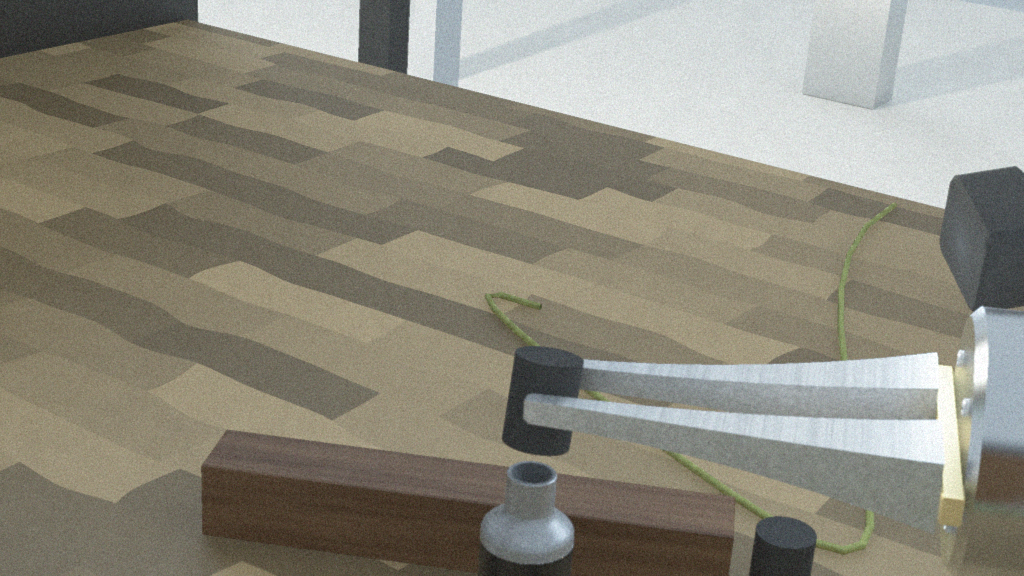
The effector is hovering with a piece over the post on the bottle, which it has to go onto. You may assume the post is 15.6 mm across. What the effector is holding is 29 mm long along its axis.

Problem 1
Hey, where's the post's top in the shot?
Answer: [532, 472]
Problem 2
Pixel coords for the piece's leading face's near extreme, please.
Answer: [535, 455]
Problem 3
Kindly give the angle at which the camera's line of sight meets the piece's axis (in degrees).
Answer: 72°
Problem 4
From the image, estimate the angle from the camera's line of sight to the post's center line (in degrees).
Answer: 60°
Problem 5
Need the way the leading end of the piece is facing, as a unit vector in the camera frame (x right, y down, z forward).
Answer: [-0.15, 0.96, 0.22]
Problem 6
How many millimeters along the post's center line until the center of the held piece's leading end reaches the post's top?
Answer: 8.1 mm
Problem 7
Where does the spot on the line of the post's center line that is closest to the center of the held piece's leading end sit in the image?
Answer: [533, 449]
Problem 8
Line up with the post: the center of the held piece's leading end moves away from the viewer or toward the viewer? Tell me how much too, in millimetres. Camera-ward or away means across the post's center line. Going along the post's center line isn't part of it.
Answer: toward, 3.7 mm
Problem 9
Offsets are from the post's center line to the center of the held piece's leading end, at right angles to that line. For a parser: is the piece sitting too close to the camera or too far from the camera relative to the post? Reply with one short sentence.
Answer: It is too far from the camera.
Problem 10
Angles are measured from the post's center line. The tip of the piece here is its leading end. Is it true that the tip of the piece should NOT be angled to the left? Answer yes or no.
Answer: yes
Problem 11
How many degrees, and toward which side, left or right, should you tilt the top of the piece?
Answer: 4 degrees, left
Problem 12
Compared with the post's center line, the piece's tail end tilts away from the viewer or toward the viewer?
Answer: away
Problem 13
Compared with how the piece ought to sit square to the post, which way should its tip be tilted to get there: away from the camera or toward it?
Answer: Away from the camera
